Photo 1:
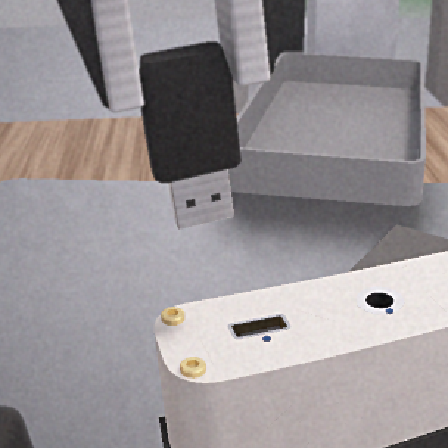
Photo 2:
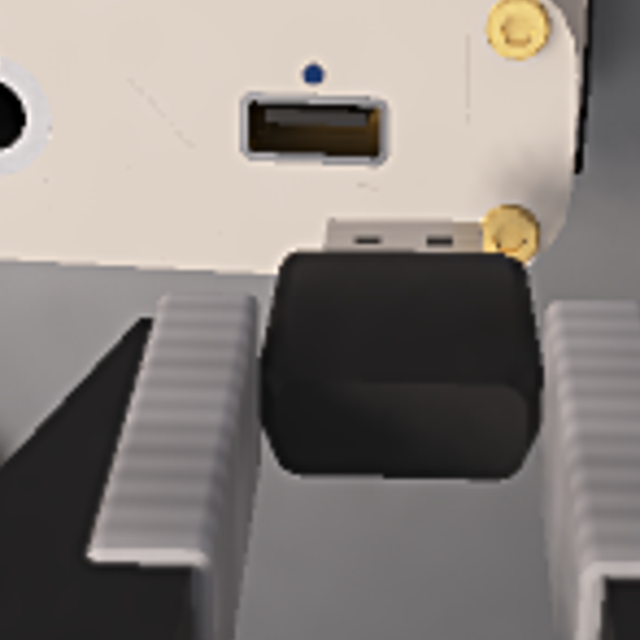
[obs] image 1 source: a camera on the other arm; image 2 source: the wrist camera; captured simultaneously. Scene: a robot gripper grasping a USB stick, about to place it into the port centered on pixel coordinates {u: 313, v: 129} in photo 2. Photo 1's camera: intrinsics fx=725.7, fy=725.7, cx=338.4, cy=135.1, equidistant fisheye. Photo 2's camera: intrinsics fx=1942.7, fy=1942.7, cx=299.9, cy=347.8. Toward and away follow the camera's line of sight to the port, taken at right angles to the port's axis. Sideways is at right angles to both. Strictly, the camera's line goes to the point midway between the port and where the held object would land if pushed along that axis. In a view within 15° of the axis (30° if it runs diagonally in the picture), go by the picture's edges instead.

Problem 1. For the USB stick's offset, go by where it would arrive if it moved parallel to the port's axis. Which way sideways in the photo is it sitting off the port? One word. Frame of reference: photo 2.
right

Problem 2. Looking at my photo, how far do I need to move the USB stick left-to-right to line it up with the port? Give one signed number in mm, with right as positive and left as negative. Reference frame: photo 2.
-10.9 mm

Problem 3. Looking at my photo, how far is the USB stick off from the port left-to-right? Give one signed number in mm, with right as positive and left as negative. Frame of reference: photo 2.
+10.9 mm

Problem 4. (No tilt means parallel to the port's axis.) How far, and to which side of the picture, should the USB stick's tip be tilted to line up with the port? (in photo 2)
4° to the right

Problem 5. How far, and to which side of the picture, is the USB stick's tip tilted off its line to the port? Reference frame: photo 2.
4° to the left

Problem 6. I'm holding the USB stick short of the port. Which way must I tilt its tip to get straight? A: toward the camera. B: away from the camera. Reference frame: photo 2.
A

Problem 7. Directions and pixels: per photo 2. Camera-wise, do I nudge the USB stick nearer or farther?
farther
